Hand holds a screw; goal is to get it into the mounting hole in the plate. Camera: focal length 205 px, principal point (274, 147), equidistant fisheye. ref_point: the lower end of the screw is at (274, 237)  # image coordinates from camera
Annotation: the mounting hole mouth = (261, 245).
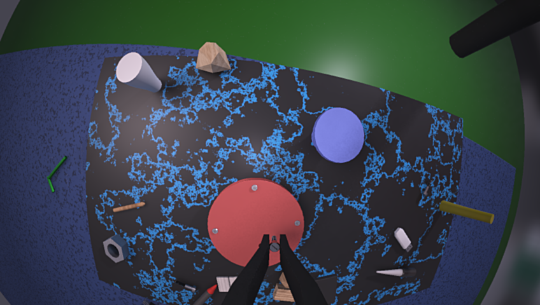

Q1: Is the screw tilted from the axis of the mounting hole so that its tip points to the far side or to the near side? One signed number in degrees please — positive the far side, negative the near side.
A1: 6

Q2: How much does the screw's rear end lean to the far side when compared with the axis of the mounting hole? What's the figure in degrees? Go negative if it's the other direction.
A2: -6

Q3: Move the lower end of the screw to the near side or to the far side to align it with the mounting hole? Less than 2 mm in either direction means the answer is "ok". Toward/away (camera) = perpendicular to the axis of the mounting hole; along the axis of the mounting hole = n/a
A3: far side

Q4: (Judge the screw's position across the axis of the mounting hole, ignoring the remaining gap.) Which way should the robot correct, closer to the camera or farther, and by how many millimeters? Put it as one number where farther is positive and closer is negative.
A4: +11.7 mm
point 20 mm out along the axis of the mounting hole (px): (262, 254)
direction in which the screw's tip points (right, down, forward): [-0.02, 0.11, 0.99]
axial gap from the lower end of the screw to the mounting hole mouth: 9.7 mm
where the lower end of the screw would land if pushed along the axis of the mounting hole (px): (272, 233)
